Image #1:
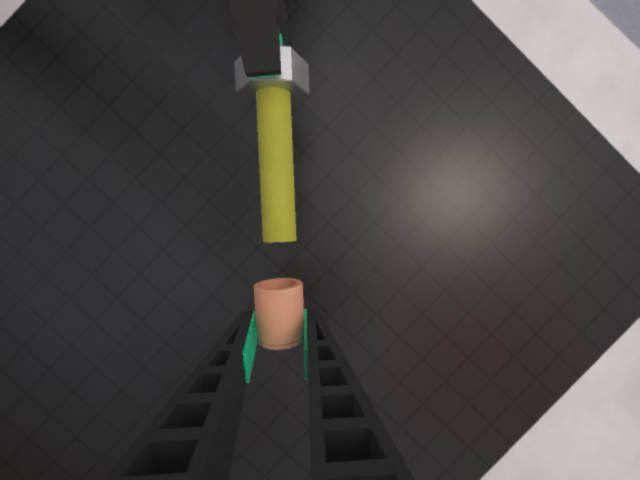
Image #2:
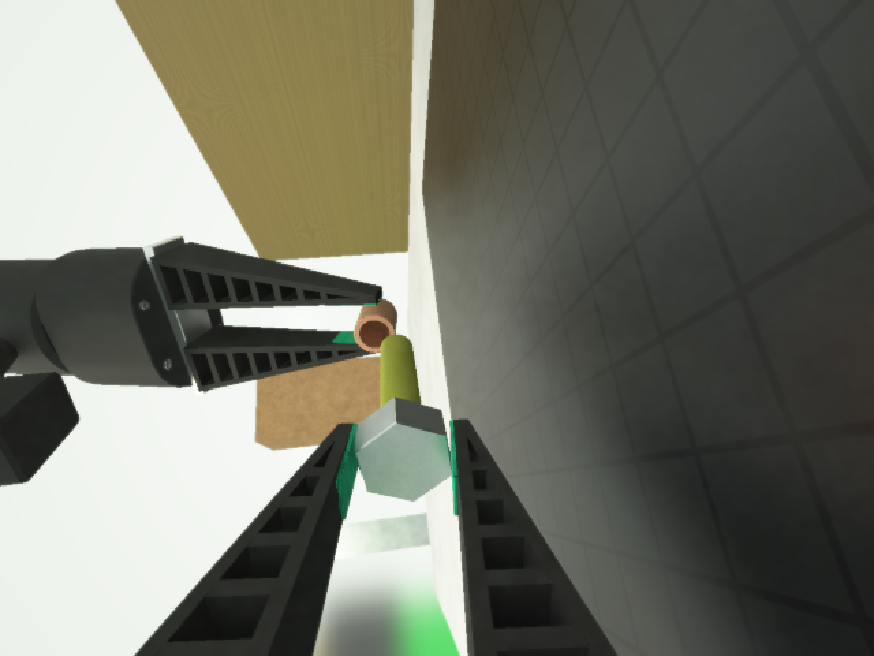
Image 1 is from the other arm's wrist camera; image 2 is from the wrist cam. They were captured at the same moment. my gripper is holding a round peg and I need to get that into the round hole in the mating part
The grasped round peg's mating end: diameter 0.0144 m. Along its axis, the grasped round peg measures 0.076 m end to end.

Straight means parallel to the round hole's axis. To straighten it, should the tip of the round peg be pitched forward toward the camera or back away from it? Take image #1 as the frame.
The tip should be pitched back away from the camera.

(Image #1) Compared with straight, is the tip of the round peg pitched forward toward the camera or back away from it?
The tip is pitched forward toward the camera.

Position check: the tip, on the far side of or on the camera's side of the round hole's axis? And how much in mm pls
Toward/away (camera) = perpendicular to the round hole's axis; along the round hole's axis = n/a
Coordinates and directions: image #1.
far side, 11.1 mm

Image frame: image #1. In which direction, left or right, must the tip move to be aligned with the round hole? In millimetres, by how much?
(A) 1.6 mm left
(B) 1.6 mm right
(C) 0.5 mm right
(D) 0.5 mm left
A

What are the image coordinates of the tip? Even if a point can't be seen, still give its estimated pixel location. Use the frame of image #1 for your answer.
x=279, y=241

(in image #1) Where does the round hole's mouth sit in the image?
x=278, y=283

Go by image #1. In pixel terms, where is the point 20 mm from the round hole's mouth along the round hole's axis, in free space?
x=275, y=235

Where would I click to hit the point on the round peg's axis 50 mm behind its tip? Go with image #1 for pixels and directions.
x=274, y=123

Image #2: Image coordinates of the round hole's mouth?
x=374, y=334

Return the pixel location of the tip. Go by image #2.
x=396, y=348

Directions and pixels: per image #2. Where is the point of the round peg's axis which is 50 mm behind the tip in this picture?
x=401, y=413

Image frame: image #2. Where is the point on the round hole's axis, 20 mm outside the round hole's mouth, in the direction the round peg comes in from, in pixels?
x=370, y=353

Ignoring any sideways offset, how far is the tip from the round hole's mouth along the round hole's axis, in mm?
16.0 mm

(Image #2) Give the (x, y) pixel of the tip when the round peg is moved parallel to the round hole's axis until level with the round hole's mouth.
x=398, y=333

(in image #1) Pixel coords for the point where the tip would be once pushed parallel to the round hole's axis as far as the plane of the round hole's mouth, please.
x=281, y=276

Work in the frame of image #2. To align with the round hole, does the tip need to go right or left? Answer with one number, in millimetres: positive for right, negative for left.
-11.0
